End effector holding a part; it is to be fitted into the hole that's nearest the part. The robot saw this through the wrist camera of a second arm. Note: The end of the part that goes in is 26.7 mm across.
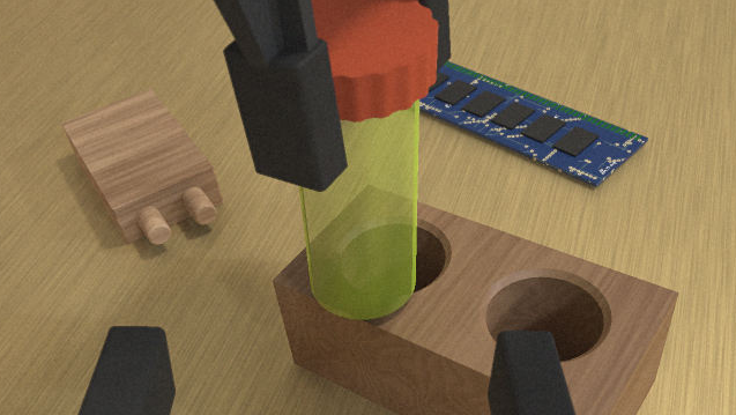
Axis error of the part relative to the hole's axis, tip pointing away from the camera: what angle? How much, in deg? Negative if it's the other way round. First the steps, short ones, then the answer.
If it were straight, the part would be seen about 45° from end-on
It's seen about 44° from end-on
Its rear end leans 45 - 44 = 1° toward the camera, so its tip points away from the camera
Final answer: 1
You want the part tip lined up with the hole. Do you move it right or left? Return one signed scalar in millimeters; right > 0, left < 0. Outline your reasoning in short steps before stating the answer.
Tip at (363, 282), hole at (392, 254)
Gap along the axis ≈ 2.5 mm
Pushed straight in, it lands at (364, 289)
Its miss has a component of 32.5 px left
Scale that way ≈ 3.82 px/mm
Offset = 32.5 / 3.82 = 8.5 mm
Final answer: 8.5
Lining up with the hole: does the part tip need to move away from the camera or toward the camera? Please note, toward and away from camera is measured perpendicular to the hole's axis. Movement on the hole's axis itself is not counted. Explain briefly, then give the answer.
Tip at (363, 282), hole at (392, 254)
Gap along the axis ≈ 2.5 mm
Pushed straight in, it lands at (364, 289)
Its miss has a component of 31.5 px toward the camera
Scale that way ≈ 2.66 px/mm
Offset = 31.5 / 2.66 = 11.8 mm
Final answer: Away
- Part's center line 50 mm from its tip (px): (354, 115)
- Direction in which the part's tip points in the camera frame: [0.04, 0.65, 0.75]
